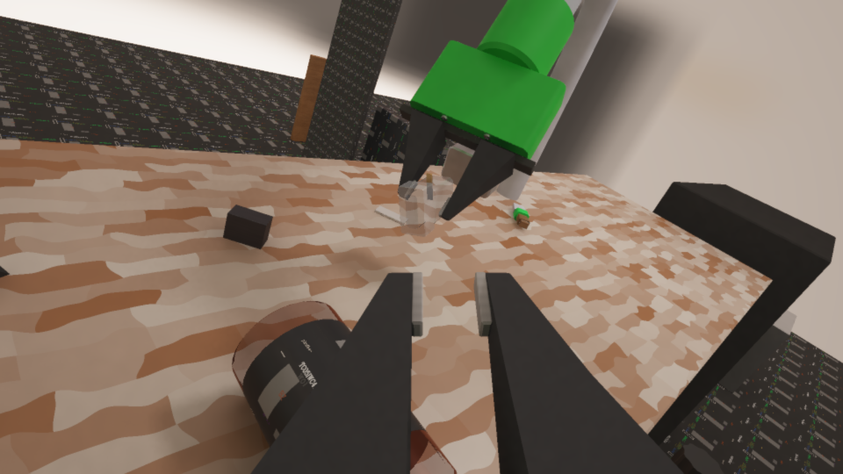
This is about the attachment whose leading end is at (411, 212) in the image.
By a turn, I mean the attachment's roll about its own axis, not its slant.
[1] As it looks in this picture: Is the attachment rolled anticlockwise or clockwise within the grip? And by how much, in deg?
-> 20° anticlockwise
